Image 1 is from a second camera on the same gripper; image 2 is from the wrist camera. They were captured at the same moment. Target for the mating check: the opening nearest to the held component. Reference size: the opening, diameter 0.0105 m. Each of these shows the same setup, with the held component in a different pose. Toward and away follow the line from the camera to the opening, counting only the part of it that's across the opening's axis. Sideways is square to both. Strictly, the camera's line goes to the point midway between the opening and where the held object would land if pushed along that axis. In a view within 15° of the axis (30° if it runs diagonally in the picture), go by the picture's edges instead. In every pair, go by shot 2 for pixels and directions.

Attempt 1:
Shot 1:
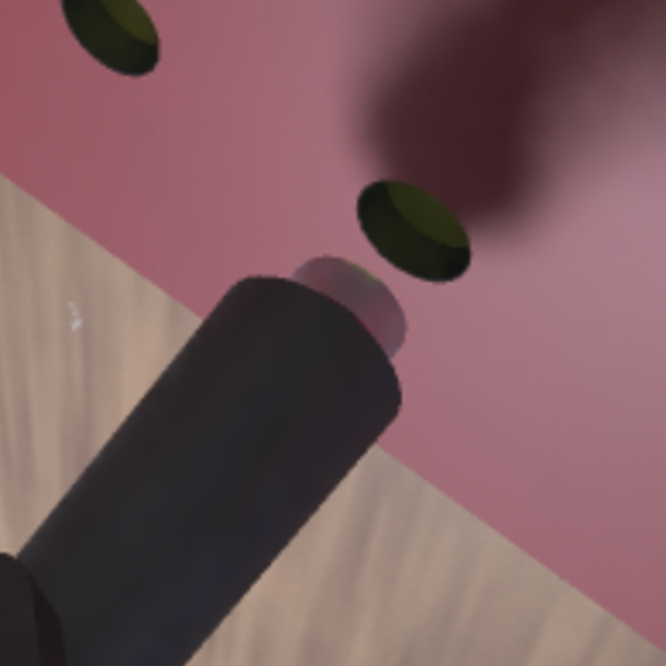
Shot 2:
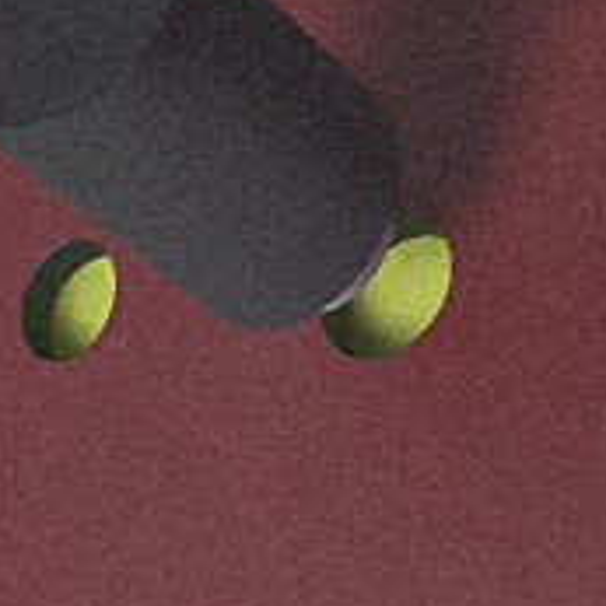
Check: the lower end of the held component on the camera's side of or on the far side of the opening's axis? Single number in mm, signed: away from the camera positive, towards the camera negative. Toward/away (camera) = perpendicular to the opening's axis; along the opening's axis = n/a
0.0
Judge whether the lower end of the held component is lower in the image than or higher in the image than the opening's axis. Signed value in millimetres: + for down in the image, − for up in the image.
0.0
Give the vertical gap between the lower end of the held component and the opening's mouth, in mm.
9.1 mm

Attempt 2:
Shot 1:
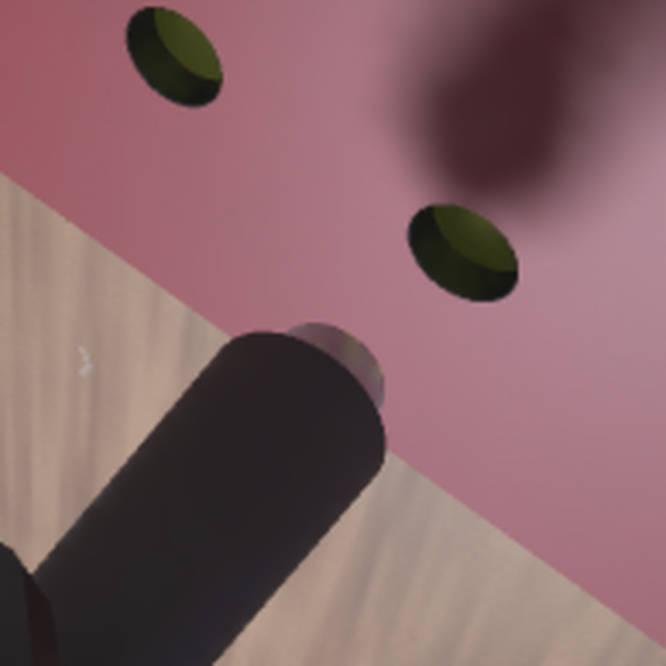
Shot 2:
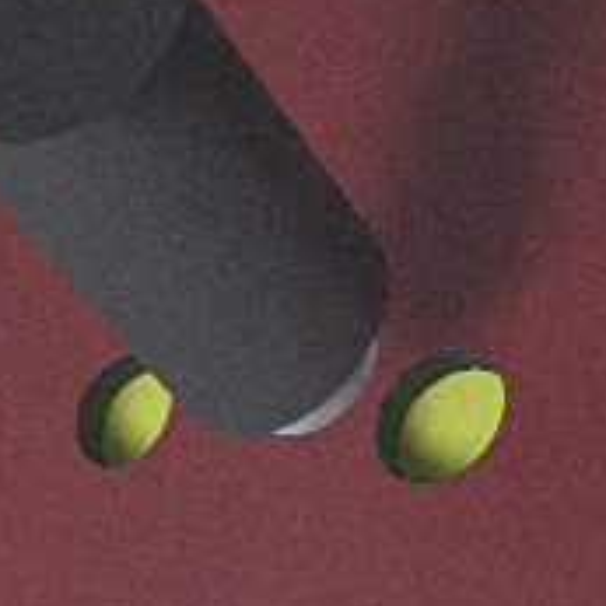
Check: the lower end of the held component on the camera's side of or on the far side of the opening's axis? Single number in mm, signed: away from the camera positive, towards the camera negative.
0.7
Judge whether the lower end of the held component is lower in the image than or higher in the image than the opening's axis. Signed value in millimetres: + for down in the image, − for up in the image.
3.4
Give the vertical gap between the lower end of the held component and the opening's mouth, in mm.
16.4 mm
